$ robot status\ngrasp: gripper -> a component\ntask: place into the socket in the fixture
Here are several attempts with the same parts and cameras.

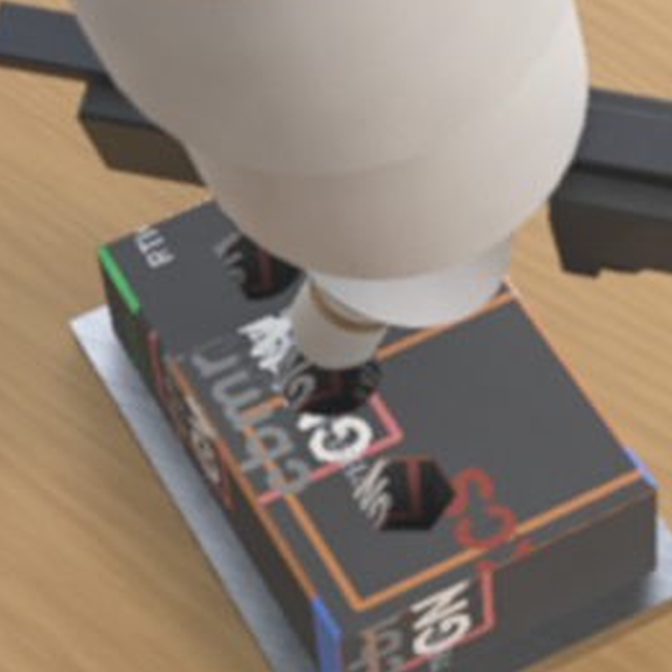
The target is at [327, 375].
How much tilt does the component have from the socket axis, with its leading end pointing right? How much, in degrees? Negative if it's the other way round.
-20.7
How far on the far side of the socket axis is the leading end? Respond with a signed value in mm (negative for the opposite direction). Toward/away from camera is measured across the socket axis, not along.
2
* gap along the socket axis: 8 mm

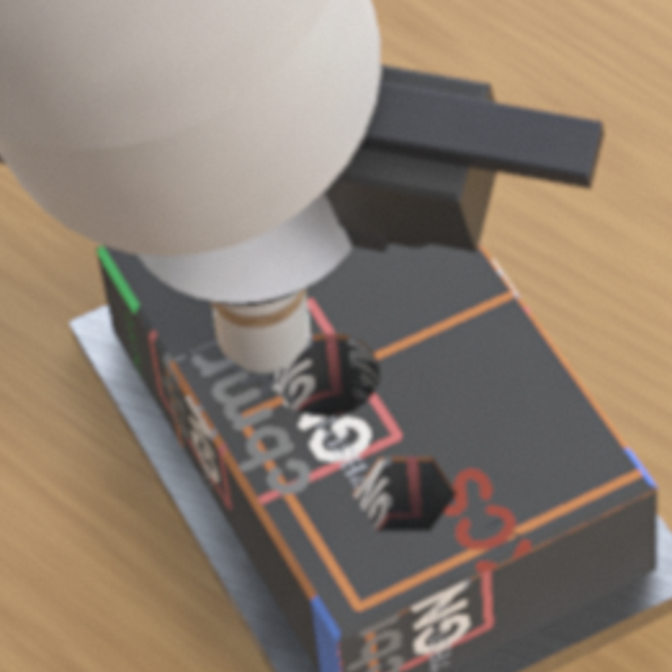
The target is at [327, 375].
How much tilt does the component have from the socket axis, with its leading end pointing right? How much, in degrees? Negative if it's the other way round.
0.0
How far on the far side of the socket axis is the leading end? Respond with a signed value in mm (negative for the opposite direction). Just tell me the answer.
7
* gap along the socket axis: 3 mm

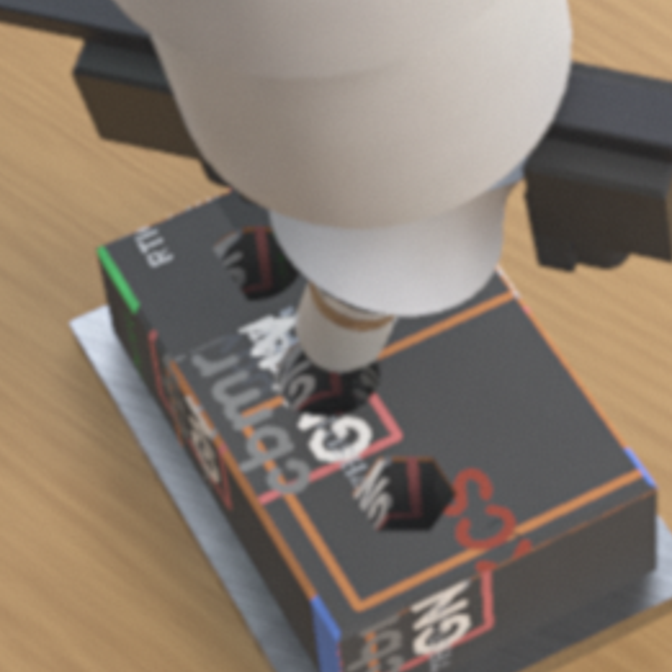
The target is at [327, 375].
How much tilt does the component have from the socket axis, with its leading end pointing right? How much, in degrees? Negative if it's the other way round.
-16.6
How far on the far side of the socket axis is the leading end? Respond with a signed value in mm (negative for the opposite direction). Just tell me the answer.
4
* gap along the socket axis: 4 mm

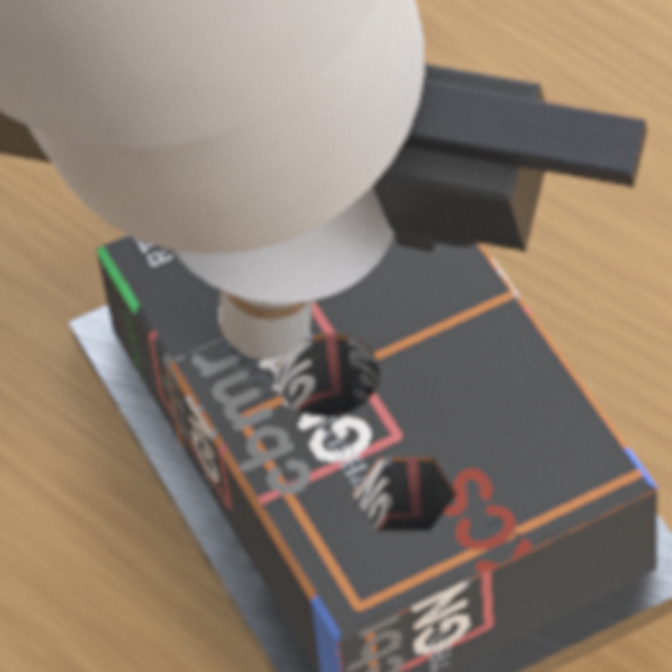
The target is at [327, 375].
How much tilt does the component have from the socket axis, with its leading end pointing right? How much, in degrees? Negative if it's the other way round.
-8.1
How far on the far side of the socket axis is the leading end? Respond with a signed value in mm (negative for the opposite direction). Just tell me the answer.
11
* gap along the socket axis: 1 mm

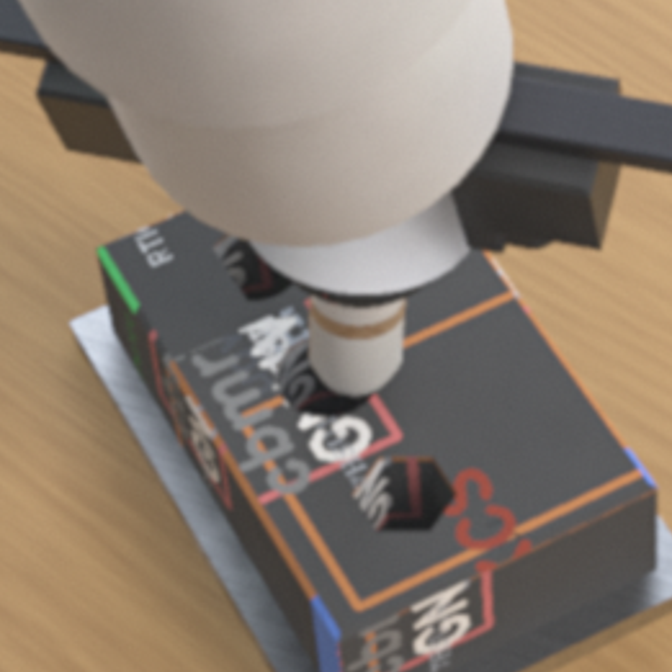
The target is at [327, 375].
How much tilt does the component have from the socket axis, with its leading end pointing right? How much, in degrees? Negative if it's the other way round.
-5.9
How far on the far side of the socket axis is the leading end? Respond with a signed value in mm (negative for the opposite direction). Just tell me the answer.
-1
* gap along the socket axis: 3 mm

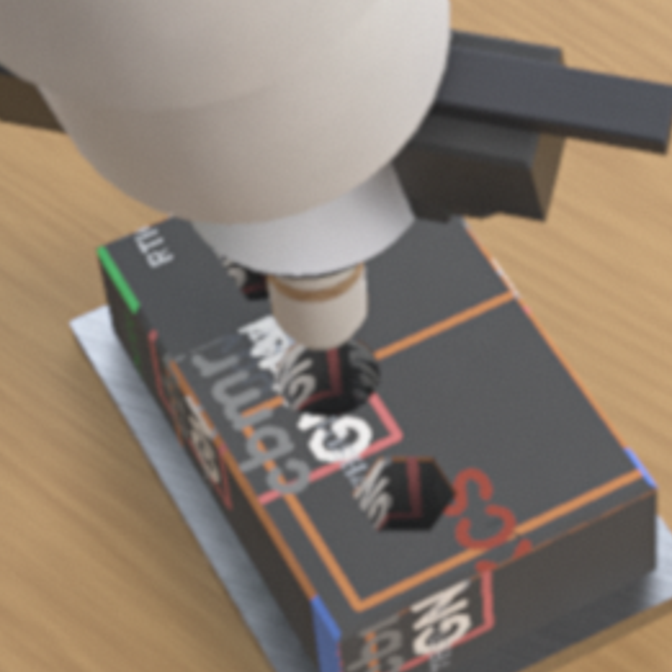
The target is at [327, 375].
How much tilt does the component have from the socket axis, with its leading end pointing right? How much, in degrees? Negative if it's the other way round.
0.0
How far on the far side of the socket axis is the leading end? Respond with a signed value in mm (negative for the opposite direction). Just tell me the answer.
0
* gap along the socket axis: 16 mm

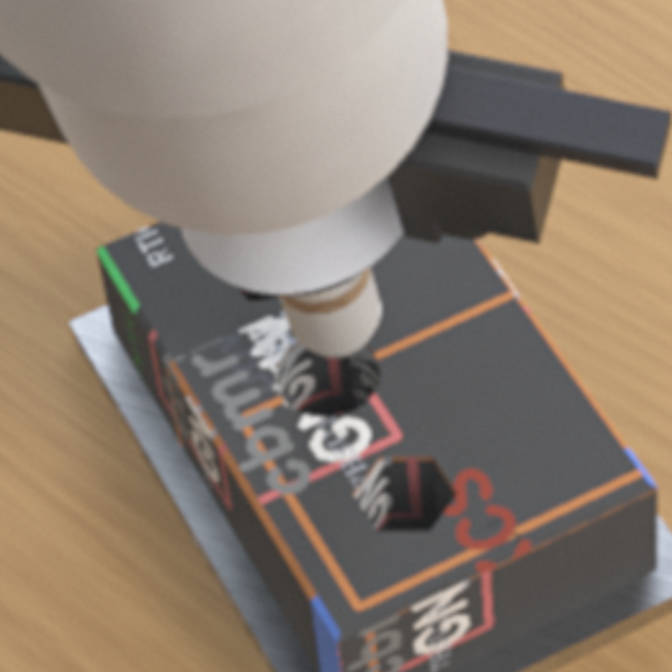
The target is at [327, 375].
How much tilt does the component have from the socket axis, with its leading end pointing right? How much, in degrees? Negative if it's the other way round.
6.3
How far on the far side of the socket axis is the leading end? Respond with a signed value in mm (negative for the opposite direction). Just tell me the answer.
3
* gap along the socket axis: 9 mm

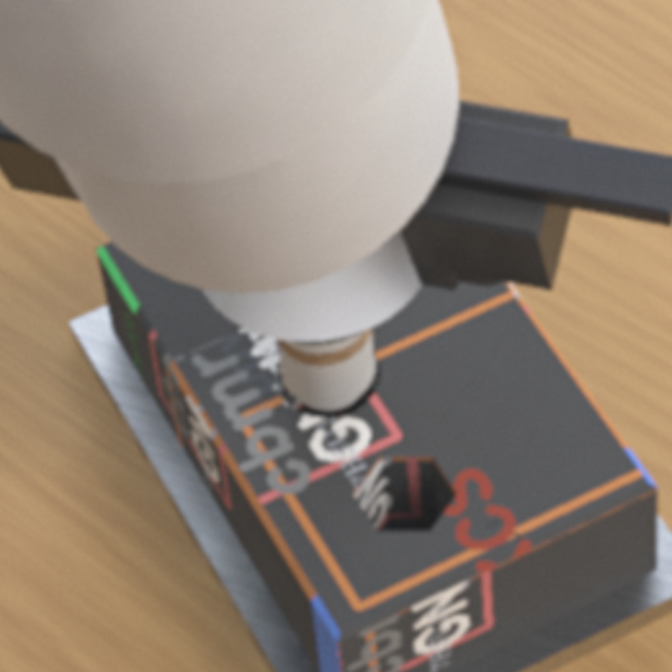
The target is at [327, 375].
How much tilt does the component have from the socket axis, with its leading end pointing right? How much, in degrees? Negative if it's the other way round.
0.0
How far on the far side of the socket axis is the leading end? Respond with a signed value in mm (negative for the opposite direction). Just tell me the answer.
-3
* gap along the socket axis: 2 mm
